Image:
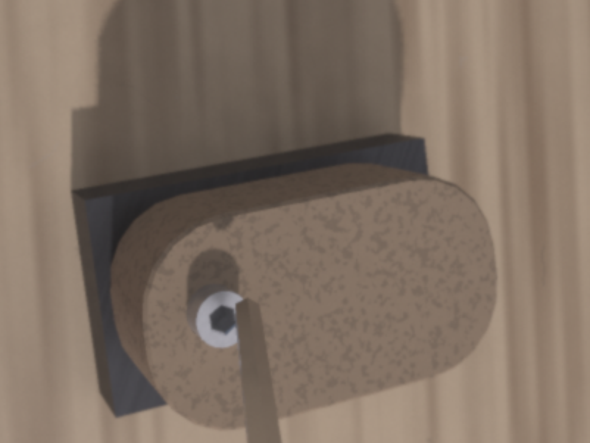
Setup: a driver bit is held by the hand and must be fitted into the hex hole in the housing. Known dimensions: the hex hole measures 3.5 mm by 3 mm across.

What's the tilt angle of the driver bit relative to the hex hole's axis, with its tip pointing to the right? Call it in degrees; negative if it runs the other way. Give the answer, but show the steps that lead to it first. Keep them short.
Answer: Tip at [246, 309]
20 mm back along its center line: [258, 402]
If it were straight, that would be at [325, 363]
The difference has a component of 60.8 px to the left
At about 9.97 px/mm, that's 60.8 / 9.97 = 6.1 mm
Its rear end leans asin(6.1 / 20) = 18° that way, so its tip points to the right
Answer: 18
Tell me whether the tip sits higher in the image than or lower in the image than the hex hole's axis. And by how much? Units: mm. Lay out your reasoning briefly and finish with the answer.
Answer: Tip at [246, 309], hex hole at [223, 319]
Gap along the axis ≈ 4.3 mm
Pushed straight in, it lands at [233, 300]
Its miss has a component of 18.0 px toward the top of the picture
Scale that way ≈ 8.43 px/mm
Offset = 18.0 / 8.43 = 2.1 mm
Answer: Higher, 2.1 mm
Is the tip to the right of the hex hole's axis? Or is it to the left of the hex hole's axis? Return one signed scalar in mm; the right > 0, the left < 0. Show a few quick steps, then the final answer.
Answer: Tip at [246, 309], hex hole at [223, 319]
Gap along the axis ≈ 4.3 mm
Pushed straight in, it lands at [233, 300]
Its miss has a component of 10.3 px to the right
Scale that way ≈ 8.01 px/mm
Offset = 10.3 / 8.01 = 1.3 mm
Answer: 1.3
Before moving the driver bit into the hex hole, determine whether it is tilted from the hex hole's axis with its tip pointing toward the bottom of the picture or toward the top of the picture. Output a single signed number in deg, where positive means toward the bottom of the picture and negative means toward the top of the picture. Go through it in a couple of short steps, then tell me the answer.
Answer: Tip at [246, 309]
20 mm back along its center line: [258, 402]
If it were straight, that would be at [325, 363]
The difference has a component of 37.0 px toward the bottom of the picture
At about 10.67 px/mm, that's 37.0 / 10.67 = 3.5 mm
Its rear end leans asin(3.5 / 20) = 10° that way, so its tip points toward the top of the picture
Answer: -10
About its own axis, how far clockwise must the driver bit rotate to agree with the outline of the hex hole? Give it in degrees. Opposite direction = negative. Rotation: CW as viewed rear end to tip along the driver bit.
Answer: -8
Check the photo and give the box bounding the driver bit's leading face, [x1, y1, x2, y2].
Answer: [234, 297, 259, 322]
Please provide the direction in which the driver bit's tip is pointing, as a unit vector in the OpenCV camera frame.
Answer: [0.01, -0.20, 0.98]
